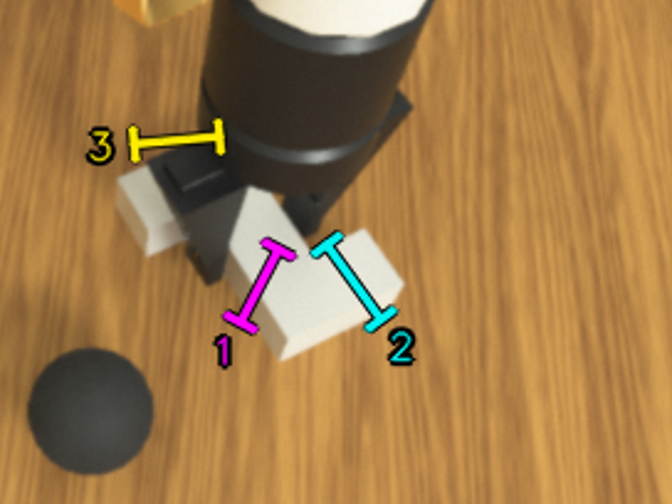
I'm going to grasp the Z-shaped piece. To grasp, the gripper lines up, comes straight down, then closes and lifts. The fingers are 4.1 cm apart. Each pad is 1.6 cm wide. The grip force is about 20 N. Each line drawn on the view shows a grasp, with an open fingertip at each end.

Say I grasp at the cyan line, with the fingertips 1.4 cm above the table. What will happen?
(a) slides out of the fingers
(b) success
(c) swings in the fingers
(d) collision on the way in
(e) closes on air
b
